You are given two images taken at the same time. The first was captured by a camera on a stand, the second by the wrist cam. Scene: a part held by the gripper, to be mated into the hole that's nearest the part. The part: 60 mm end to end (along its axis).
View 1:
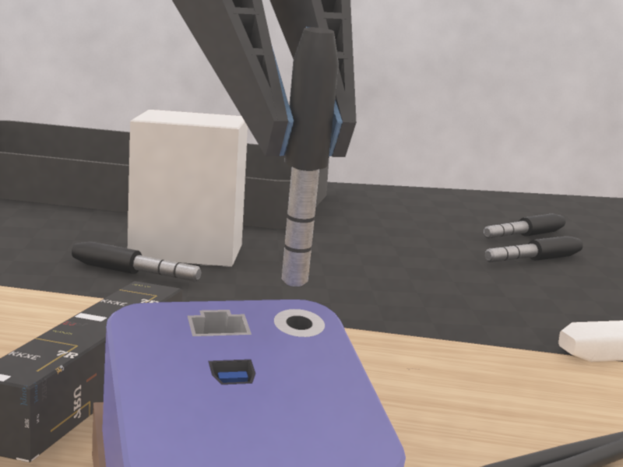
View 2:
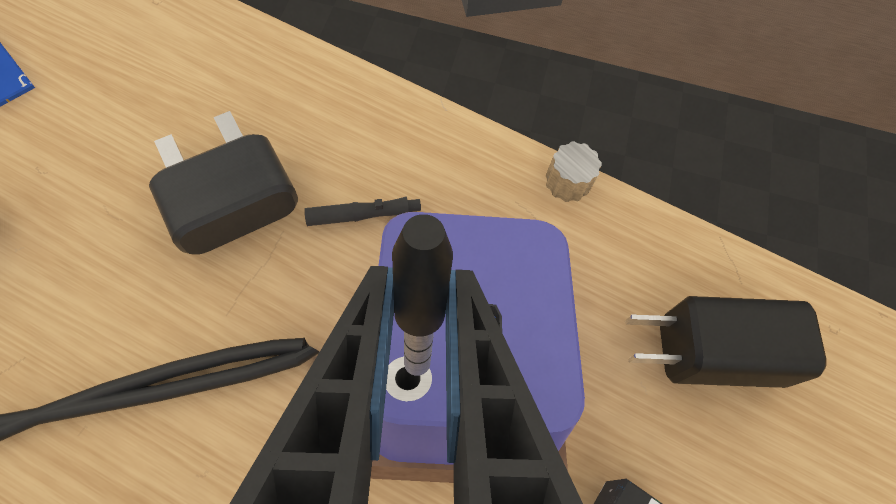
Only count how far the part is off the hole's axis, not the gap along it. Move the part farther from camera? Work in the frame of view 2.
Yes
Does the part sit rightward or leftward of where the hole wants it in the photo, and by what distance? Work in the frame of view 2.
Rightward, 2.2 mm
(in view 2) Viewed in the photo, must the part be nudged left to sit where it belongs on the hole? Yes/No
Yes
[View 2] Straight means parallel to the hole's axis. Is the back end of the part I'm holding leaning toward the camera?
Yes.
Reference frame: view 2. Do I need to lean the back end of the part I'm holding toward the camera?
No.
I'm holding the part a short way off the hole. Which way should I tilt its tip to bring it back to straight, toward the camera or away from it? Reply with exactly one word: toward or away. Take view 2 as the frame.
toward
